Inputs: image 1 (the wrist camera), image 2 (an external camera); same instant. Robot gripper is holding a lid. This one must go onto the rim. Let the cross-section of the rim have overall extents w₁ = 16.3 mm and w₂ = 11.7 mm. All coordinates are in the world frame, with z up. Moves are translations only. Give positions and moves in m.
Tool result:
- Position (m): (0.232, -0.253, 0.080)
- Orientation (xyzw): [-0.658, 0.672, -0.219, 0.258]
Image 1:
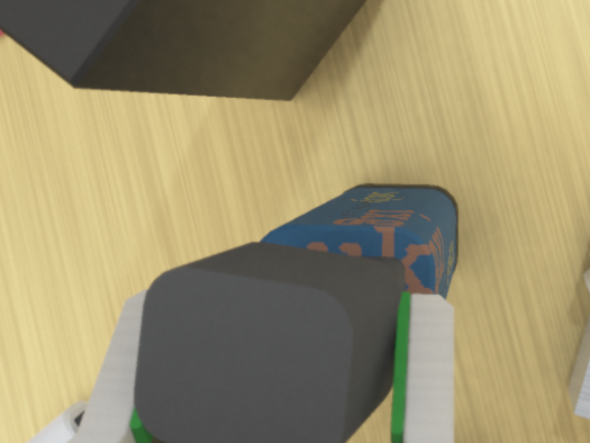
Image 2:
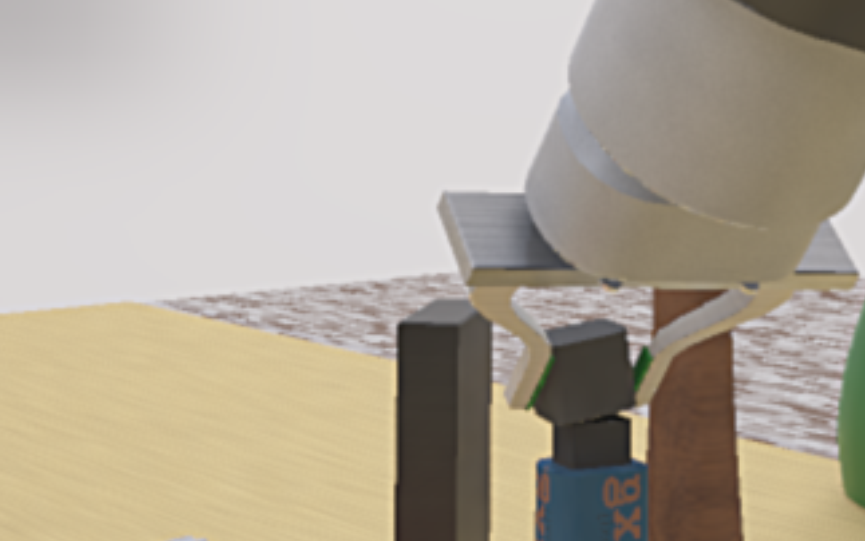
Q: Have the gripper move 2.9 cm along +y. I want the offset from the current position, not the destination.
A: (0.000, 0.029, 0.000)

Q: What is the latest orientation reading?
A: [-0.658, 0.672, -0.219, 0.258]
